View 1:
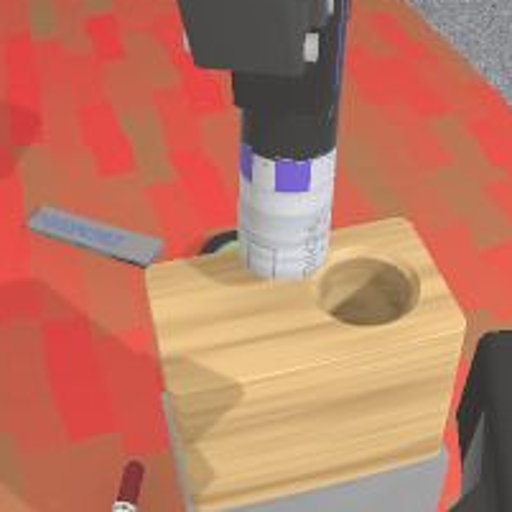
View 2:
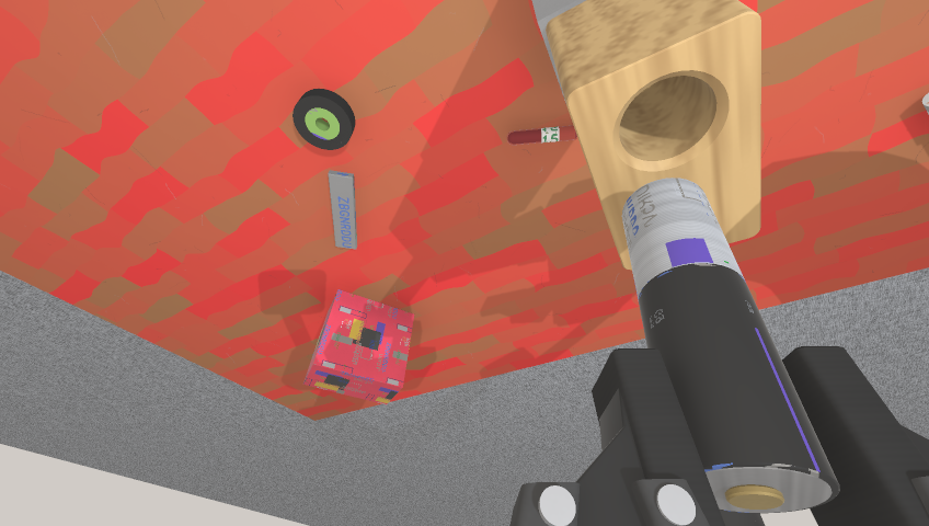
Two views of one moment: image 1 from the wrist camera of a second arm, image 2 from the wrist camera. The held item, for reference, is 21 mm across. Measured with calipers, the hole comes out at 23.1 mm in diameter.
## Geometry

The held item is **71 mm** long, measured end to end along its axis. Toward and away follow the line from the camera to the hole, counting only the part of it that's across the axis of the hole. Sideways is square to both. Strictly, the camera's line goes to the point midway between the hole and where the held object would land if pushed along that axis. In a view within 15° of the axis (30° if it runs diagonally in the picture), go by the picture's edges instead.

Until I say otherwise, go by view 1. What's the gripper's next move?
Swing the held item's tail end 3° to the left and 6° nearer to the camera, pivoting on its tip. Shift the held item 19.8 mm to the right. Then slide it straight in.
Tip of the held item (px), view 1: [282, 252]
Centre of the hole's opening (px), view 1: [364, 284]
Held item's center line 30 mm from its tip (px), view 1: [288, 141]
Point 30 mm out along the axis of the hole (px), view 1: [371, 188]
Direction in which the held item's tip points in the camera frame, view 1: [-0.06, 0.86, 0.51]
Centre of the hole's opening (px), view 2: [668, 125]
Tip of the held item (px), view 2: [662, 210]
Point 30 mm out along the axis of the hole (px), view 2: [714, 199]
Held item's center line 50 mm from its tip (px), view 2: [714, 373]
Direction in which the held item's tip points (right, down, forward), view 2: [0.15, -0.70, 0.70]
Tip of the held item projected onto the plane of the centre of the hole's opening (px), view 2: [653, 189]
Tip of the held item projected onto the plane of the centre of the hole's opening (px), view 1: [283, 280]
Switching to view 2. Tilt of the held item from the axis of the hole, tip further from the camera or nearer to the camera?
Further
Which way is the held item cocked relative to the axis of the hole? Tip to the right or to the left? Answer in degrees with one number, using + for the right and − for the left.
4
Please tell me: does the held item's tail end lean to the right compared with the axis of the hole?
No
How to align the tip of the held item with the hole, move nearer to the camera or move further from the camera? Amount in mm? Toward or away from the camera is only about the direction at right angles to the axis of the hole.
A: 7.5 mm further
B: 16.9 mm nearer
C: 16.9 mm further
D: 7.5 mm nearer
B
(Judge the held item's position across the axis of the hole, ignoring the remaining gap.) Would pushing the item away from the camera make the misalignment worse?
Yes
